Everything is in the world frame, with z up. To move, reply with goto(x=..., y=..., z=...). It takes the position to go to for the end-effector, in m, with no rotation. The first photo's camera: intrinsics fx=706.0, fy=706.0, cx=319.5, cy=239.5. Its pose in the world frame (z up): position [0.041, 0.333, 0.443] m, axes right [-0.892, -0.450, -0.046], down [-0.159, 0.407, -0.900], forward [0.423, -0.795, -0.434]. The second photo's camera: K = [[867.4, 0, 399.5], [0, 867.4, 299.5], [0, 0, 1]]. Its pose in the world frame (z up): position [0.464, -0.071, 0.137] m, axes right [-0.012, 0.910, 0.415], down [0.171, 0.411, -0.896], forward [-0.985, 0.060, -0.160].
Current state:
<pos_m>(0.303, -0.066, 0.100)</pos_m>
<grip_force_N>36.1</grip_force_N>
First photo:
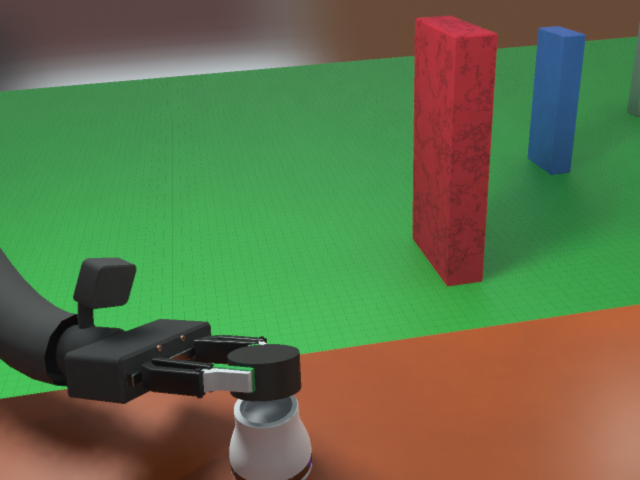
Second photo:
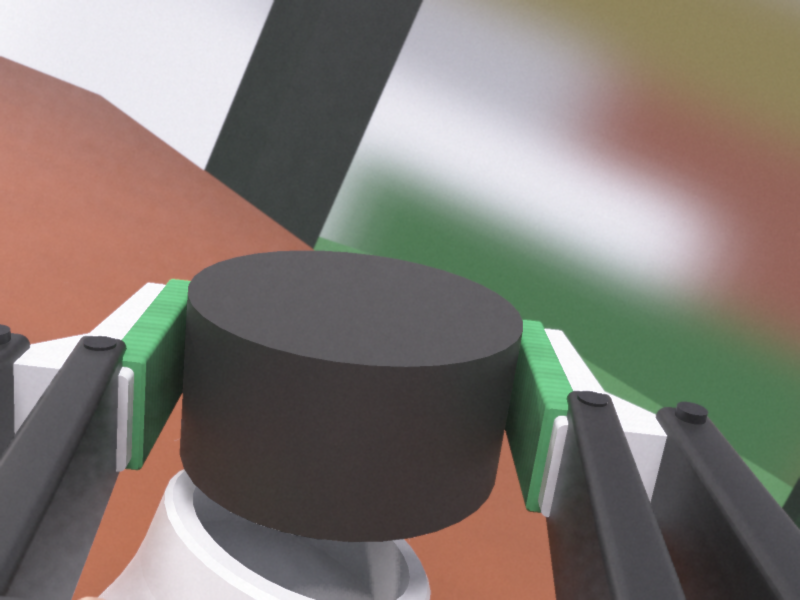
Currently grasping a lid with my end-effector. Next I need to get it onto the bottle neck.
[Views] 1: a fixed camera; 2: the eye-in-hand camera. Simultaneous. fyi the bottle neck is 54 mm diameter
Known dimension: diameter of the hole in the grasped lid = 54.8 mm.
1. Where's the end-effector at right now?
(0.303, -0.066, 0.100)
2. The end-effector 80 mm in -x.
goto(x=0.223, y=-0.066, z=0.100)
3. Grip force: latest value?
36.1 N
